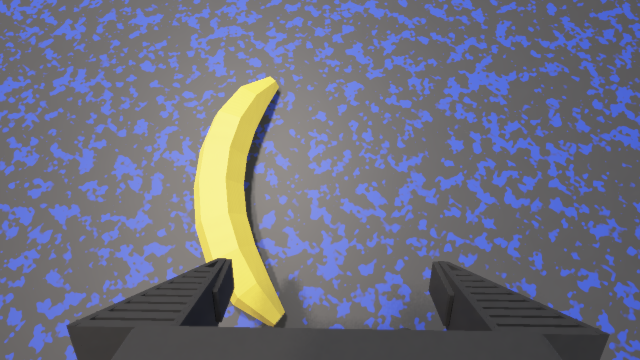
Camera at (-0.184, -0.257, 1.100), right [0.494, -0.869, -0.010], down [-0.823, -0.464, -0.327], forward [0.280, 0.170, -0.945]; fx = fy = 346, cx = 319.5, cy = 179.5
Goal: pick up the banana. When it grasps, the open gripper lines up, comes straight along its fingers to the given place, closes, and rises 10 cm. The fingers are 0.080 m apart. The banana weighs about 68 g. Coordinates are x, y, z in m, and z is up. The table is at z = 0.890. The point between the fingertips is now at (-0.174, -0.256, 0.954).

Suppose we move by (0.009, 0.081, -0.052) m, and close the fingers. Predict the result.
It's held firmly, and lifts cleanly.
